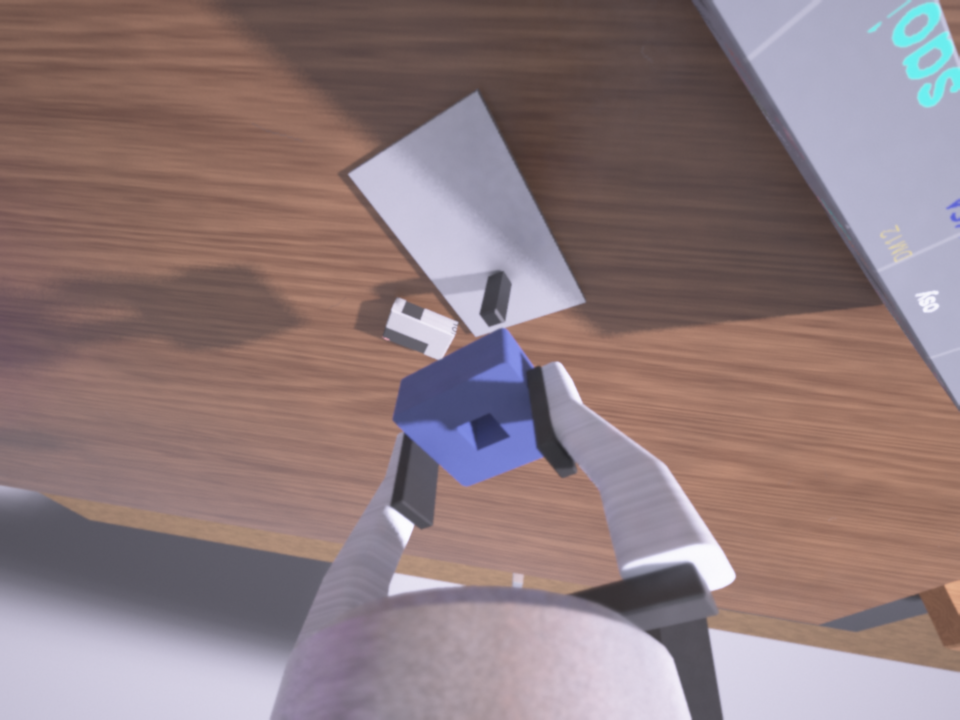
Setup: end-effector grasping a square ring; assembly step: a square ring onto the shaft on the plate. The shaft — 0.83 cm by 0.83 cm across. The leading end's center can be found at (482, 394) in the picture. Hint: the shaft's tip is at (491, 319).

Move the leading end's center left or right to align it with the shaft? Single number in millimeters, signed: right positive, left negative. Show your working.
Leading end at (482, 394), shaft at (491, 319)
Gap along the axis ≈ 40.4 mm
Pushed straight on, it lands at (497, 317)
Its miss has a component of 5.2 px right
Scale that way ≈ 2.37 px/mm
Offset = 5.2 / 2.37 = 2.2 mm
Final answer: -2.2
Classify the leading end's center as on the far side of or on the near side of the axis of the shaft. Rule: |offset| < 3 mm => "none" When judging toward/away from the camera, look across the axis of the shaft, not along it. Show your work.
Leading end at (482, 394), shaft at (491, 319)
Gap along the axis ≈ 40.4 mm
Pushed straight on, it lands at (497, 317)
Its miss has a component of 3.1 px to the near side
Scale that way ≈ 1.73 px/mm
Offset = 3.1 / 1.73 = 1.8 mm
Final answer: none
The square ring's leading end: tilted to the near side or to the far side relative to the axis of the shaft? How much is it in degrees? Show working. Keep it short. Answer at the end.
If it were straight, the square ring would be seen about 54° from end-on
It's seen about 43° from end-on
Its back end leans 54 - 43 = 11° to the near side, so its leading end points to the far side
Final answer: far side, 11 degrees
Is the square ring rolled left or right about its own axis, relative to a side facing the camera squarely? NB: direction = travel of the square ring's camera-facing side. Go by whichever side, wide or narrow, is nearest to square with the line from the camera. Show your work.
Across its leading end, its midline runs from (434, 416) to (535, 369)
Square to the camera, that would run from (423, 394) to (542, 393)
So it's rolled about 32° left
Final answer: left
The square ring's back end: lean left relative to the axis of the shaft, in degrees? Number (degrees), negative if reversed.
-8
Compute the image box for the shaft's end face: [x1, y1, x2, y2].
[481, 312, 502, 326]
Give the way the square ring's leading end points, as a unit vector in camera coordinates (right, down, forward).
[0.00, -0.61, 0.79]
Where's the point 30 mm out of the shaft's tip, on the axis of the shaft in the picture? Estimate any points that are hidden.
(480, 373)
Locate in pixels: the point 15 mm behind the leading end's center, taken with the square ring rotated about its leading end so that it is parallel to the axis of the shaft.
(475, 429)
